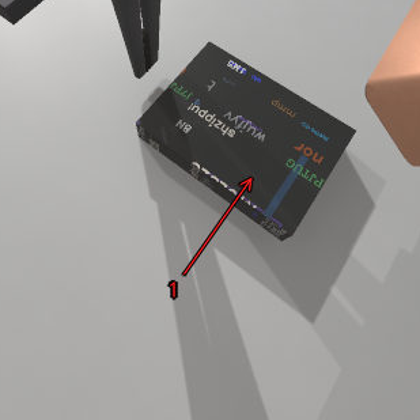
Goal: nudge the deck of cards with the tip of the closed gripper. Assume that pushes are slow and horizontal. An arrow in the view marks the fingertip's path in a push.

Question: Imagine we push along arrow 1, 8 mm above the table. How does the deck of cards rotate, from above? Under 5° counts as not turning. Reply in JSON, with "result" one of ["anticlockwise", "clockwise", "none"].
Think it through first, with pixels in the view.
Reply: The push goes from [184, 274] to [251, 178].
In the view, it goes mostly up.
The center of mass is at [242, 133].
The push's line passes right of the center of mass.
Pushing up, right of the center of mass, turns it counterclockwise.
Answer: {"result": "anticlockwise"}
